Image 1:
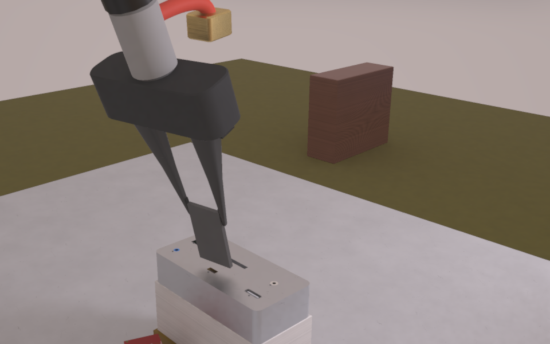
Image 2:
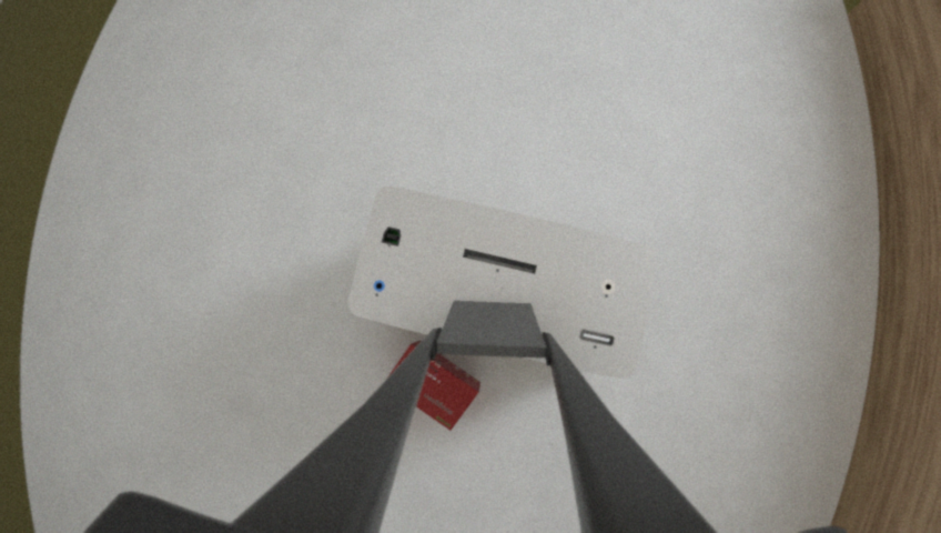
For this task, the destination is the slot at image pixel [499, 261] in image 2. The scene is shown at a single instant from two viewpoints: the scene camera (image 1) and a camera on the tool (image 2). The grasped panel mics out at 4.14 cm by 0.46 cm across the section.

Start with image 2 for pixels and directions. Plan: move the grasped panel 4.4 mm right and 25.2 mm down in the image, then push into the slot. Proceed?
No. That move goes the wrong way. Tilt the grasped panel's tail end 14° up in the image, pivoting on its leading end. Roll it 11° clockwise, as seen from its tail end. Shift the grasped panel 4.4 mm right and 25.2 mm up in the image. Then slide it straight in.
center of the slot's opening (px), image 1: (233, 261)
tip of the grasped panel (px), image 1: (216, 261)
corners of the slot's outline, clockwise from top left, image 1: (219, 255), (222, 253), (248, 267), (244, 269)
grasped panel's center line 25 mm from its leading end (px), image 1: (212, 243)
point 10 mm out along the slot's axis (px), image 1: (233, 253)
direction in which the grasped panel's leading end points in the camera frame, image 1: [0.12, 0.84, 0.53]
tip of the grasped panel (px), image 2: (492, 306)
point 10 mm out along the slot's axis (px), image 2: (500, 259)
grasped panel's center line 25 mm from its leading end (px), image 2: (491, 318)
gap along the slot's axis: 9.7 mm
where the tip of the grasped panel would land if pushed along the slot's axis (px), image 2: (492, 306)
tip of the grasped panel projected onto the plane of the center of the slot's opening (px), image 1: (216, 269)
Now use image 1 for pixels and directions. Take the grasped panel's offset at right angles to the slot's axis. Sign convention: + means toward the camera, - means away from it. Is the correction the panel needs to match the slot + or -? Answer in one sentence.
The correction is -.
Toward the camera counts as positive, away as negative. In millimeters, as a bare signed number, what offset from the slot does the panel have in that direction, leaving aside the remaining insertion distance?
17.7
